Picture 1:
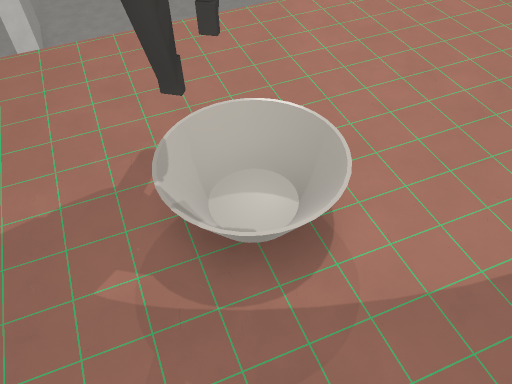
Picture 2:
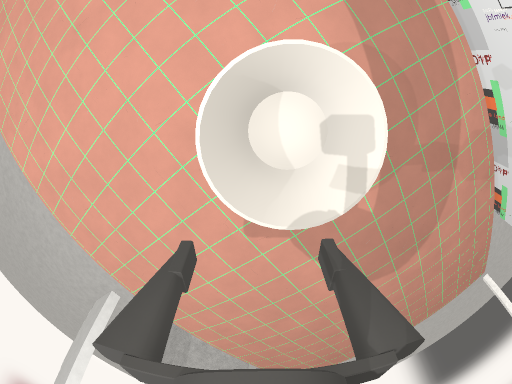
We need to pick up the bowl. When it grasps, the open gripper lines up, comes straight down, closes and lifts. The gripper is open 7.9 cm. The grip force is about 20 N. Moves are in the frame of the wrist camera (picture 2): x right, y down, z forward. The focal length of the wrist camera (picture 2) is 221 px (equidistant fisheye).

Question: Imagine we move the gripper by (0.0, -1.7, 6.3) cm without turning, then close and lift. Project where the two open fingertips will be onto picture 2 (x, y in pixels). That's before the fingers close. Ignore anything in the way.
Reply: (213, 215) and (300, 213)

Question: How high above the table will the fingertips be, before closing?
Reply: 5.6 cm

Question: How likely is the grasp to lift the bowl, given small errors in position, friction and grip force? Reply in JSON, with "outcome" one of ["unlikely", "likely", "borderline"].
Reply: {"outcome": "unlikely"}

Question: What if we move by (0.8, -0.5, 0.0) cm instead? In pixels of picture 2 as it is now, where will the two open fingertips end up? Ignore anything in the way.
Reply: (206, 243) and (331, 240)

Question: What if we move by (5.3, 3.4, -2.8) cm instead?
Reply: (281, 322) and (403, 303)

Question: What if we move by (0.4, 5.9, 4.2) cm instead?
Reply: (216, 301) and (306, 299)

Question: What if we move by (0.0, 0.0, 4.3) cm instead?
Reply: (209, 237) and (304, 236)
